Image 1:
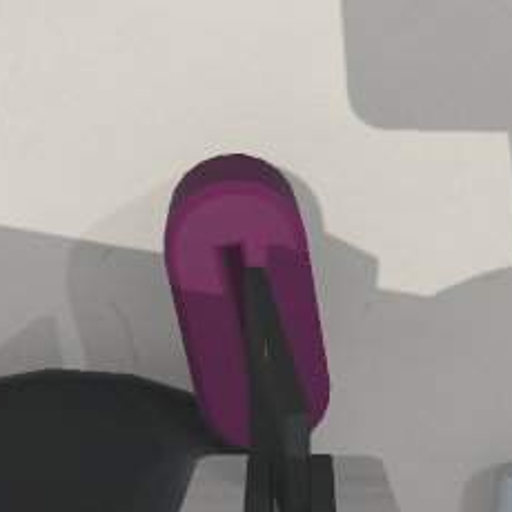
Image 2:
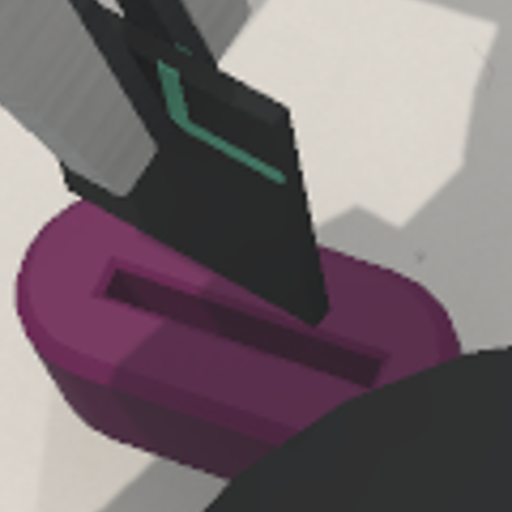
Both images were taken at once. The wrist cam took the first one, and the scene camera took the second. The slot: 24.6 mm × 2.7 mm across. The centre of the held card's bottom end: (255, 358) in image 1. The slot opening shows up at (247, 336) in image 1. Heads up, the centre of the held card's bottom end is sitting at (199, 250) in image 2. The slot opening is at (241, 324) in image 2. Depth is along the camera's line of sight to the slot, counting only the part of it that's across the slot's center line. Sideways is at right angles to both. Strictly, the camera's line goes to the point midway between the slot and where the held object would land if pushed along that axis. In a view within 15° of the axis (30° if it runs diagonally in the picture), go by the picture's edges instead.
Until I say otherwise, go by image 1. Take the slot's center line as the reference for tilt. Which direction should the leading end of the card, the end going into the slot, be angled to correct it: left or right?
right
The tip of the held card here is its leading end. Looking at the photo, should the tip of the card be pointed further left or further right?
It should be pointed further right.
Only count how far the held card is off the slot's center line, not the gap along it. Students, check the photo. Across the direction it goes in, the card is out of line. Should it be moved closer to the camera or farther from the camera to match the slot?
Farther
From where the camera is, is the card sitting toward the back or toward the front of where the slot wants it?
front
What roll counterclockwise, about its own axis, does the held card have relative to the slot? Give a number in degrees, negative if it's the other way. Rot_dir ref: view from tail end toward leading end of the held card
-9
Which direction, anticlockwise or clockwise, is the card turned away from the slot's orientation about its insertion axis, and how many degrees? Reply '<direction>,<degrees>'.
clockwise,9
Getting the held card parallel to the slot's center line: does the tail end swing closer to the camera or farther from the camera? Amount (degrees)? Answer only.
closer, 3°
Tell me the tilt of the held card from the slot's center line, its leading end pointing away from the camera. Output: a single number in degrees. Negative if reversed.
-3
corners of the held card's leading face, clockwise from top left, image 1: (244, 266), (263, 265), (265, 442), (248, 443)
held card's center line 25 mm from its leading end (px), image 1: (286, 482)
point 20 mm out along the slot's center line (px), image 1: (252, 411)
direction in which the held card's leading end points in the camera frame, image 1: [-0.15, -0.49, 0.86]
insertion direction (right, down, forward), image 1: [-0.07, -0.45, 0.89]
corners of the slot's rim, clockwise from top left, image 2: (115, 264), (382, 357), (369, 385), (100, 292)
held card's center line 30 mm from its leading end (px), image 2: (147, 55)
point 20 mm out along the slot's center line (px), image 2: (188, 216)
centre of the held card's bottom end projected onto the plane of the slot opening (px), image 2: (226, 307)
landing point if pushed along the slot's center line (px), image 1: (252, 322)
